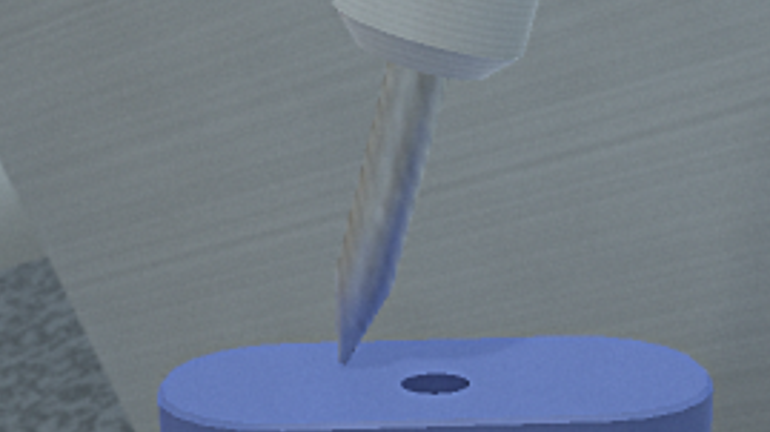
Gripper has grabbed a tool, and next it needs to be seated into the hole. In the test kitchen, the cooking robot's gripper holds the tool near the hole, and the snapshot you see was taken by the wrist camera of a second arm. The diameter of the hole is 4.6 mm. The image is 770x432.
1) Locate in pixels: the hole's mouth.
[435, 383]

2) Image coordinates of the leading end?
[342, 362]

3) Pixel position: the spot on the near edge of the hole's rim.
[436, 394]

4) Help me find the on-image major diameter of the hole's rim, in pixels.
69 px

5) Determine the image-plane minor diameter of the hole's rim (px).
20 px

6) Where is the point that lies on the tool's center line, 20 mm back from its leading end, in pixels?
[416, 76]

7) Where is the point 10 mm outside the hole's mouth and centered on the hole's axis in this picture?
[433, 235]

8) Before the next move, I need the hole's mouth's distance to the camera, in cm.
11.4 cm

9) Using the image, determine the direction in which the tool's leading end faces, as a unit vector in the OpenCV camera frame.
[-0.26, 0.89, 0.38]

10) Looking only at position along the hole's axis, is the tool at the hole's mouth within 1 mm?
yes

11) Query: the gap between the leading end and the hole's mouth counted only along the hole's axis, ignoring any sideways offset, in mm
0.5 mm

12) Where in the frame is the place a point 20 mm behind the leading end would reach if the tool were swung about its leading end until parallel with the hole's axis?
[333, 63]

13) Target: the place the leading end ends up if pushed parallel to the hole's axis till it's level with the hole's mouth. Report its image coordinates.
[342, 369]

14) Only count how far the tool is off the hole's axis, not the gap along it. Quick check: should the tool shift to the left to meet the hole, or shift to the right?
It should shift to the right.

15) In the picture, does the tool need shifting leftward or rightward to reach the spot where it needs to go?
It needs shifting rightward.

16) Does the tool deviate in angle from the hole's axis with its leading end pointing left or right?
left

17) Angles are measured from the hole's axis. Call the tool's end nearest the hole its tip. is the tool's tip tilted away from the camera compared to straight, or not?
yes

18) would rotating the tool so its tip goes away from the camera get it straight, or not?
no

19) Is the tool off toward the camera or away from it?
away

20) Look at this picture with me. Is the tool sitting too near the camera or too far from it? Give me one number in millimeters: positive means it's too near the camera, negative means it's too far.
-3.7 mm
